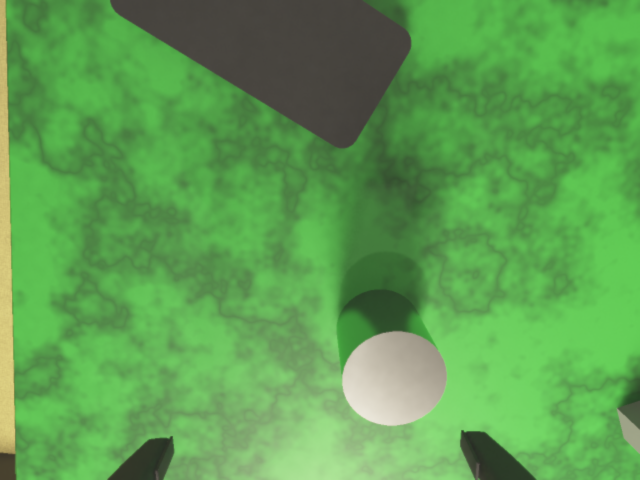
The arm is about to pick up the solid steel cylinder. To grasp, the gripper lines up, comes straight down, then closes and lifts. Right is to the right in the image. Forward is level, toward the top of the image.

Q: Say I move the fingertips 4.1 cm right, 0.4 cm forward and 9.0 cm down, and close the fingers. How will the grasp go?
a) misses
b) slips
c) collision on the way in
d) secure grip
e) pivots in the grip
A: b

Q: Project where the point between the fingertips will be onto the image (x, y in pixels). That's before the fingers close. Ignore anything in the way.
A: (393, 317)

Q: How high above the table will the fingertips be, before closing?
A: 3.5 cm

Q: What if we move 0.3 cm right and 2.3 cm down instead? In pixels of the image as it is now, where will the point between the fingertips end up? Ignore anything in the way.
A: (325, 400)

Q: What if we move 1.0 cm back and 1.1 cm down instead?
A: (317, 445)

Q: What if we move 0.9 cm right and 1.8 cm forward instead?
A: (345, 392)

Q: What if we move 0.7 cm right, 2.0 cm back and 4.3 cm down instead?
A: (333, 414)

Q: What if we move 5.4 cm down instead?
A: (316, 360)

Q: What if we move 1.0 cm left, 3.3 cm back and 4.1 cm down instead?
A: (294, 444)

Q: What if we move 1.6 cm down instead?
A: (317, 411)

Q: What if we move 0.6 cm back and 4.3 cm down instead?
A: (316, 386)
